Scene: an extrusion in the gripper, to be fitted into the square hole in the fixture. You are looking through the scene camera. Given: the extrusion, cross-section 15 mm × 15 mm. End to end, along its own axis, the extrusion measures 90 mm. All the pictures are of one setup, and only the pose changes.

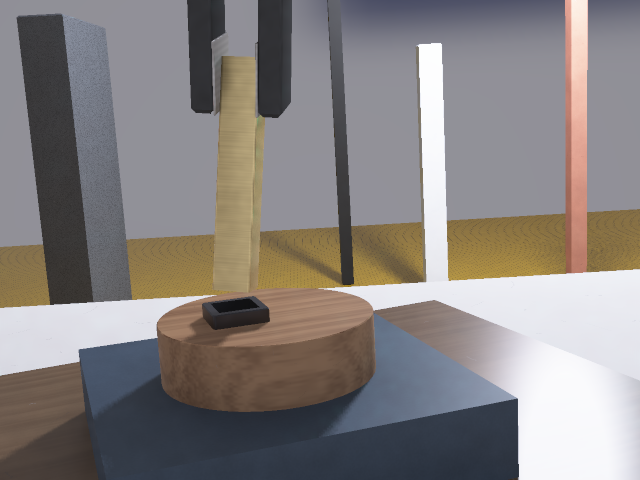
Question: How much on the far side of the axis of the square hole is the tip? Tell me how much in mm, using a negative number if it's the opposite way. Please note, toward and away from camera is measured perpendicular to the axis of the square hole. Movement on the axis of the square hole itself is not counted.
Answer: -2
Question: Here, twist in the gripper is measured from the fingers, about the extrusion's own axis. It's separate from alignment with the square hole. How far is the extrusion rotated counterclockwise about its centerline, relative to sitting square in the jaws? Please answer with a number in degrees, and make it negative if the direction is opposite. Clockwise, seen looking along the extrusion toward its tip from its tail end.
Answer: -1.1
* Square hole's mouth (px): [234, 305]
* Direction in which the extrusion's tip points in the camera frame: [-0.05, 0.99, 0.09]

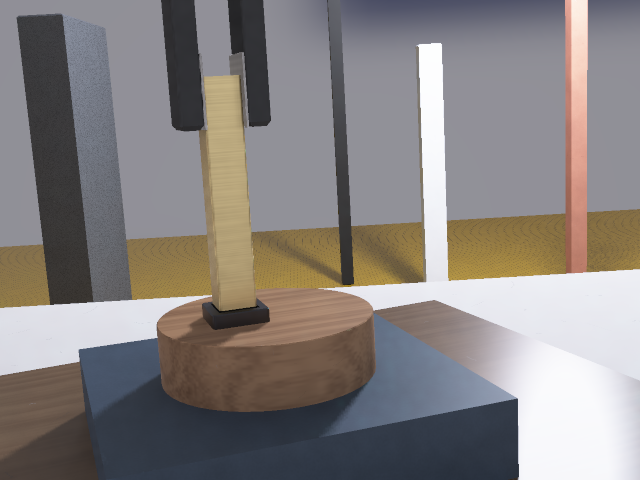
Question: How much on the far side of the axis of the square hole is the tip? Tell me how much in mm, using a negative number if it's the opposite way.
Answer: 0
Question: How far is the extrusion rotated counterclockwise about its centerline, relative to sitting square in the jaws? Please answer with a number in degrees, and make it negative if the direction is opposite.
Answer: 0.0
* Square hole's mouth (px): [234, 305]
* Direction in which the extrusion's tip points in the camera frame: [0.05, 0.98, 0.18]

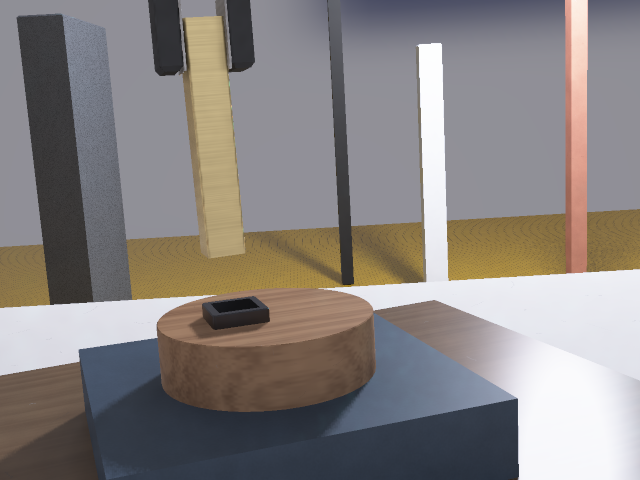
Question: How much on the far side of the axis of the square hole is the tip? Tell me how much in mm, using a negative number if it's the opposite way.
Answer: -1
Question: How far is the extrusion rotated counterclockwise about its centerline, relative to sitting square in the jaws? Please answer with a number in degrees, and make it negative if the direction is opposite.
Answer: 4.1
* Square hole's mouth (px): [234, 305]
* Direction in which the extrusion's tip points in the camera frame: [0.08, 0.98, 0.18]

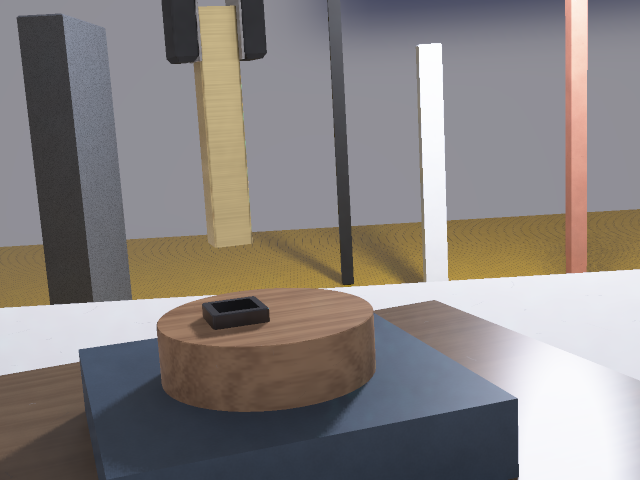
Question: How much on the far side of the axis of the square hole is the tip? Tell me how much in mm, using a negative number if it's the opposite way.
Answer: 0
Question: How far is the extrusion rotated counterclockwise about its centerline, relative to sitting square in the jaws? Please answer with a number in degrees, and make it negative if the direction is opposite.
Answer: 0.0
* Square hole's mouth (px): [234, 305]
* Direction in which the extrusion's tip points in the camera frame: [0.06, 0.98, 0.18]

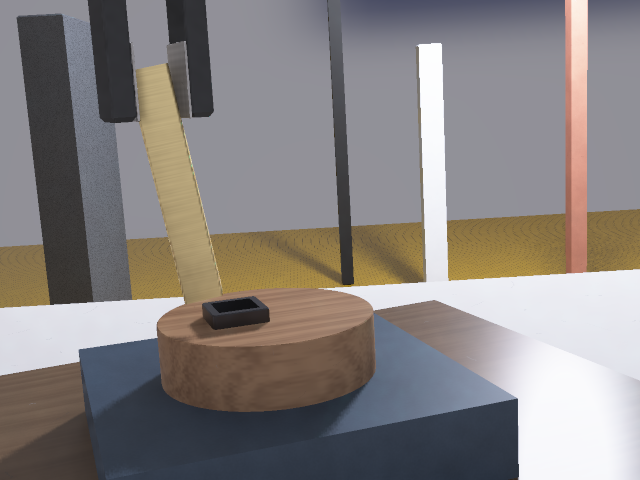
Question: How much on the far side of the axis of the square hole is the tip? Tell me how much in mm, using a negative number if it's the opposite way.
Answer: -3
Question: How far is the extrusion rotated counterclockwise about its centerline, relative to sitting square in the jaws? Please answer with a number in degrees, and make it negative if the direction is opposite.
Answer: -19.2
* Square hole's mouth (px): [234, 305]
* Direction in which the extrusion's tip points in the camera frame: [0.20, 0.95, 0.23]

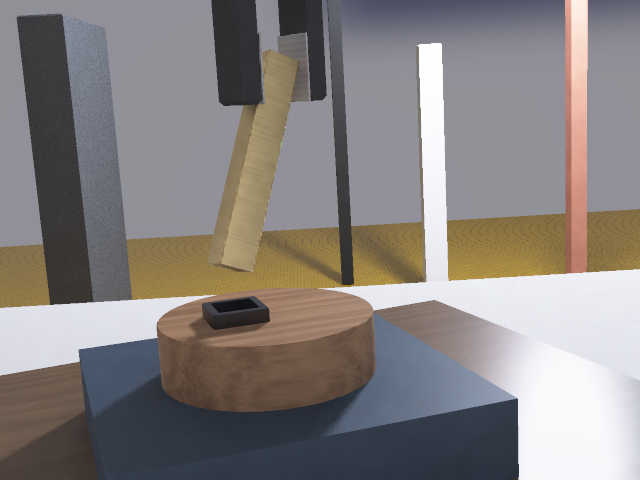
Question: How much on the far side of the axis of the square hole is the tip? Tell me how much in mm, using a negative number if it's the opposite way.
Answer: 5
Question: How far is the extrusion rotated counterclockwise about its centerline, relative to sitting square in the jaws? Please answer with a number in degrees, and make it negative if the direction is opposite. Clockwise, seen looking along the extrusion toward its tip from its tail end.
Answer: -6.3
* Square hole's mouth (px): [234, 305]
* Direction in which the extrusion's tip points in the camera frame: [-0.20, 0.97, -0.15]

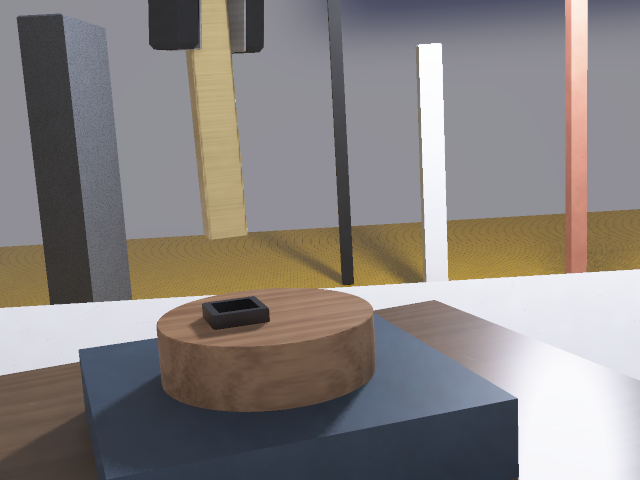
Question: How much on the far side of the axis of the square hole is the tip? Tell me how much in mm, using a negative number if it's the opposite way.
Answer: -2
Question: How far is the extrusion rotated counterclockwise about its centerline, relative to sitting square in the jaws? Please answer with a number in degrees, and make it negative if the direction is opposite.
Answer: -24.4
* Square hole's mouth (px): [234, 305]
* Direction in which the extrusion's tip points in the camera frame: [0.07, 0.98, 0.19]

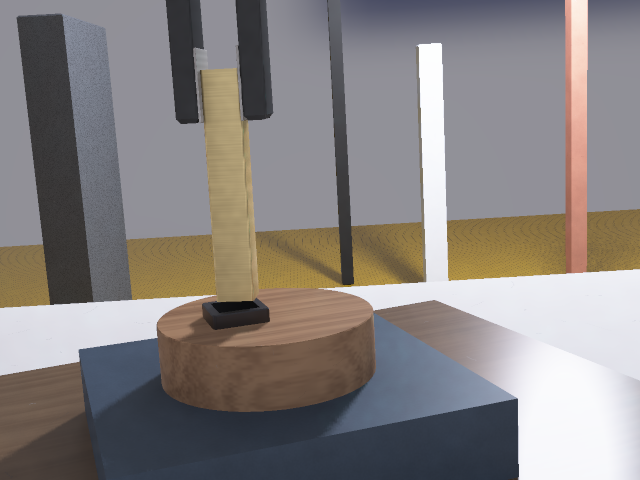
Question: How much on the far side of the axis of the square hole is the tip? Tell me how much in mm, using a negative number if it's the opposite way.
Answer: 2
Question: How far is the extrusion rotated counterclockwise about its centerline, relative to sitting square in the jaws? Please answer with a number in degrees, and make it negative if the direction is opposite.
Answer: 0.0
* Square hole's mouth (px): [234, 305]
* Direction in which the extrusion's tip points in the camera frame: [0.05, 0.98, 0.17]
